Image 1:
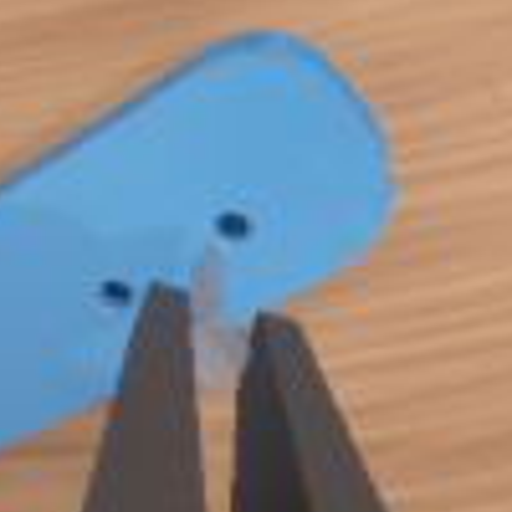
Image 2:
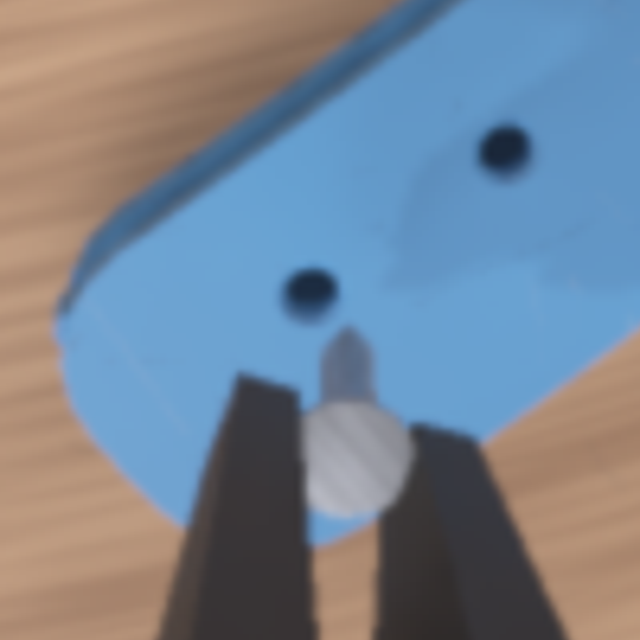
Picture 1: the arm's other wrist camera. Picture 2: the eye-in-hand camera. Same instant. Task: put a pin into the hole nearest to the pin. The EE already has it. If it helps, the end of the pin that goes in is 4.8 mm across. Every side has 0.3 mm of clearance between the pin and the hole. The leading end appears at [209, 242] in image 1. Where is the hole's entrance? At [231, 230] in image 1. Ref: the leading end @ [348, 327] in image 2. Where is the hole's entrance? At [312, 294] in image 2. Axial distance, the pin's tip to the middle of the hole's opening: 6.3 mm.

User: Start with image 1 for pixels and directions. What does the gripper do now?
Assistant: Swing the pin's tail end 7° left, pivoting on its leading end. Move the pin 3 mm right. Then guide it straight in.
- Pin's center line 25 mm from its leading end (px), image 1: [208, 334]
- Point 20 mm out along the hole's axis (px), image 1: [216, 293]
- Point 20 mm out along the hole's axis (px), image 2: [335, 381]
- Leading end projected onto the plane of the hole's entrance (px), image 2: [340, 302]
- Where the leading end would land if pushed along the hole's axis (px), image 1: [214, 224]
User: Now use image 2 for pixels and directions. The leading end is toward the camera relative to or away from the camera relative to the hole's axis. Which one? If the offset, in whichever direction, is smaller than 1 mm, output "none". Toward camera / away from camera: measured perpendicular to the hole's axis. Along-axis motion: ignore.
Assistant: Away
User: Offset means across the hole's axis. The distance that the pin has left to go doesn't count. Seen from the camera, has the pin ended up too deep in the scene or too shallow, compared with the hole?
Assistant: Too deep
